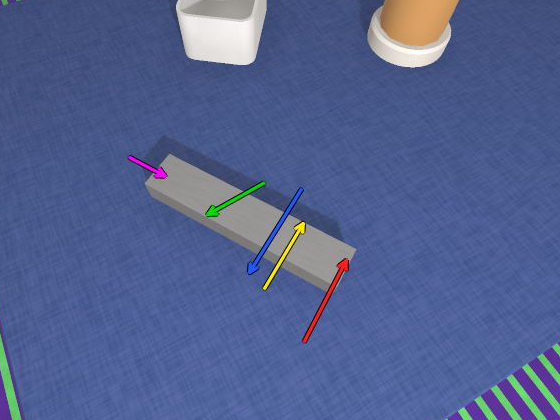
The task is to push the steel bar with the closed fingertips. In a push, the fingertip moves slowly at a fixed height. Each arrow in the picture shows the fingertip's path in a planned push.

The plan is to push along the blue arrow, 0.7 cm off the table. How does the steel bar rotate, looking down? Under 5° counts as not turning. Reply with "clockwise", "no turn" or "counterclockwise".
clockwise

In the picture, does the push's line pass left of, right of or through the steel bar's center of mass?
Right of it

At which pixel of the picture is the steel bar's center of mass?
(246, 221)

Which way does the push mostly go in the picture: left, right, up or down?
down

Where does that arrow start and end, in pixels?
From (301, 189) to (249, 272)
